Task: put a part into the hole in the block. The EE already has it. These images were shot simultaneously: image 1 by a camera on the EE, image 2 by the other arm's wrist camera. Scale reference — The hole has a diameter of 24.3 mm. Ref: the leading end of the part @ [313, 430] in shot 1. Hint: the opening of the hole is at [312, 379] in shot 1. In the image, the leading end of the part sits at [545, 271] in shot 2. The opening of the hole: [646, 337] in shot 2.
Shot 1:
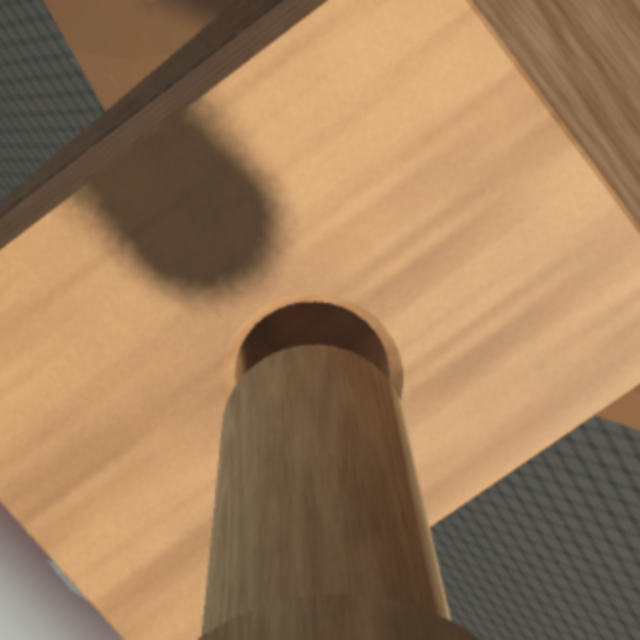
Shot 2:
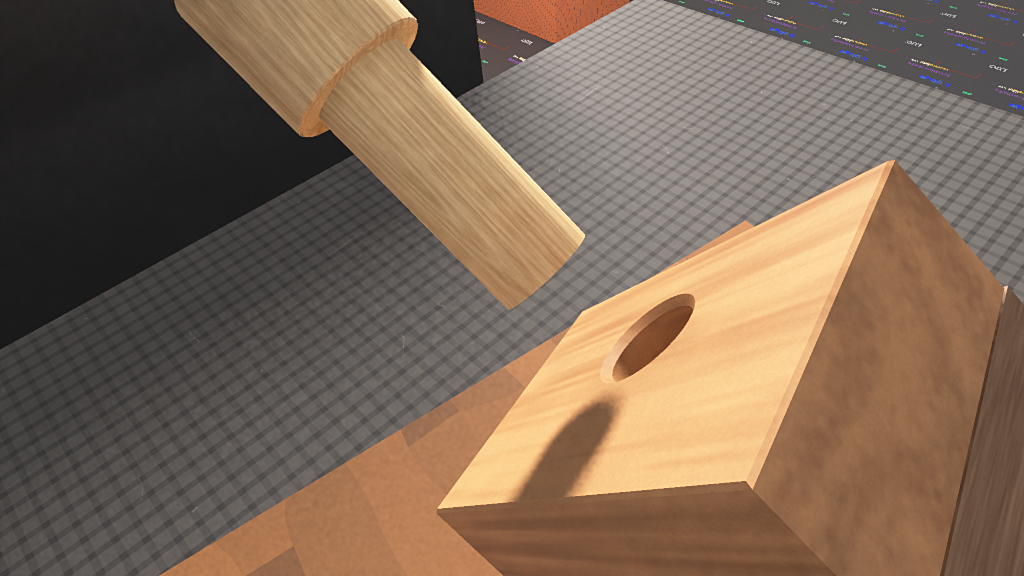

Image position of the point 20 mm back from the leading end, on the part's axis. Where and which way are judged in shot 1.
[319, 518]
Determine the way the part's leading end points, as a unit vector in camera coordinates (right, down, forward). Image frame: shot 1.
[-0.01, -0.19, 0.98]
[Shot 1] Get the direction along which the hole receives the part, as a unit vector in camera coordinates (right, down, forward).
[0.00, -0.19, 0.98]
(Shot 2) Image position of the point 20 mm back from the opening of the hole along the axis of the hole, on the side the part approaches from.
[586, 275]
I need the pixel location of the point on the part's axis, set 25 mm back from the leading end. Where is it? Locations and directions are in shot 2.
[467, 190]
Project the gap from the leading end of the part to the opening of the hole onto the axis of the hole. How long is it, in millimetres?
27.1 mm
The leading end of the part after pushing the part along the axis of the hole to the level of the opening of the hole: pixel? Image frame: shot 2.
[627, 355]
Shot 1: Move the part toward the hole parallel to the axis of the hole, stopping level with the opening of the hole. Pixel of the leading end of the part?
[311, 343]
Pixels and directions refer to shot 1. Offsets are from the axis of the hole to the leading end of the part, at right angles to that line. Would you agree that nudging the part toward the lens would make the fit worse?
Yes
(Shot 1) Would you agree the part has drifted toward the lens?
Yes
